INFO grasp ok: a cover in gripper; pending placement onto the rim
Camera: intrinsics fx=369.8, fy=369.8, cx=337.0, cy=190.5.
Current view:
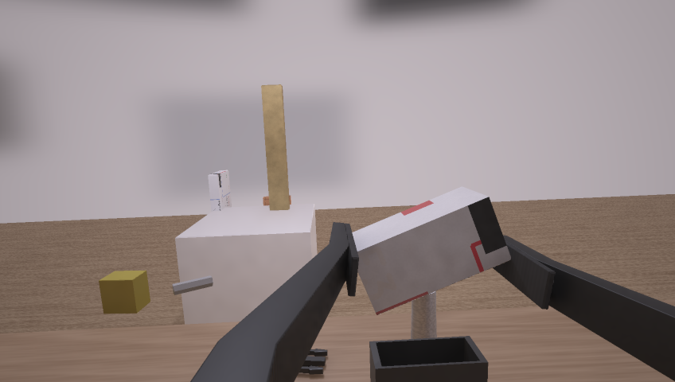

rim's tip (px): (425, 351)
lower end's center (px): (433, 274)
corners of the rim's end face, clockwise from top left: (369, 341), (469, 335), (488, 362), (375, 368)
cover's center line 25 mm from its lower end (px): (410, 217)
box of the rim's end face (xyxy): [369, 335, 488, 368]
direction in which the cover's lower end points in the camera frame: [0.39, 0.91, 0.15]
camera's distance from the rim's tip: 17.8 cm

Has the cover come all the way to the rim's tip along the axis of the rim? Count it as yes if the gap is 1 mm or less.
no
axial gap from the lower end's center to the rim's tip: 37.9 mm
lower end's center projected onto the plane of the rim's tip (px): (433, 362)

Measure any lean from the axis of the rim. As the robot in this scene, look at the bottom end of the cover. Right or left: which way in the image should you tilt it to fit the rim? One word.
left

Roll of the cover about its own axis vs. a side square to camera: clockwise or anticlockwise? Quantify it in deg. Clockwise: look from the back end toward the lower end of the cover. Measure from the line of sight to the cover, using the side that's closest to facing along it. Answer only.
anticlockwise, 7°

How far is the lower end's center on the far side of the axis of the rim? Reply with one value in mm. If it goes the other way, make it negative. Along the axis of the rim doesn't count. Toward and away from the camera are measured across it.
-7.1

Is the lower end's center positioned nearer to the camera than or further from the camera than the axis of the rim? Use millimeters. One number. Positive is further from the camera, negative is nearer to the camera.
-7.1

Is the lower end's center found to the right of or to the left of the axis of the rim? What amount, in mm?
right, 3.2 mm

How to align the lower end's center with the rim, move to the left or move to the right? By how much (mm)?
left, 3.2 mm
